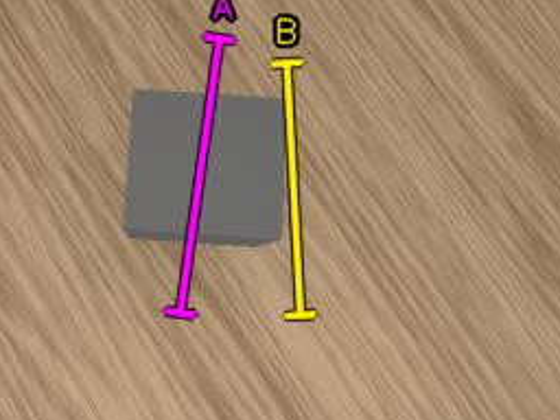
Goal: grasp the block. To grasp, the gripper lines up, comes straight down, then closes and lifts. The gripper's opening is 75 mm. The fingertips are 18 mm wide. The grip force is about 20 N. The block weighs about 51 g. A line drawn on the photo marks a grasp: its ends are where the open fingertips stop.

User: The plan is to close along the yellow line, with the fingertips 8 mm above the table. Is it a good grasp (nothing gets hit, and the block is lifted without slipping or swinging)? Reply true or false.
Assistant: false
